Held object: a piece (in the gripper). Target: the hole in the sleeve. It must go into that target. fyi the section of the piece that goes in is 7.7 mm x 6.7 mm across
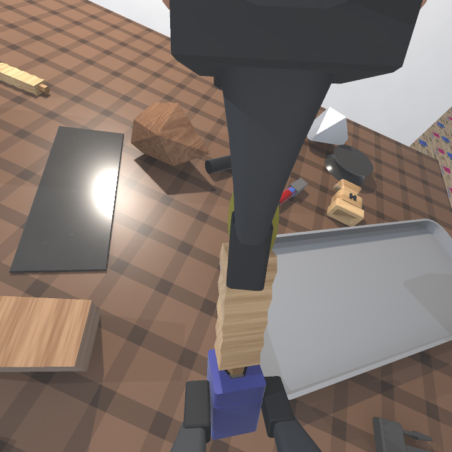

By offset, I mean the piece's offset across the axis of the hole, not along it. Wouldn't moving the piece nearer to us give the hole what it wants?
No
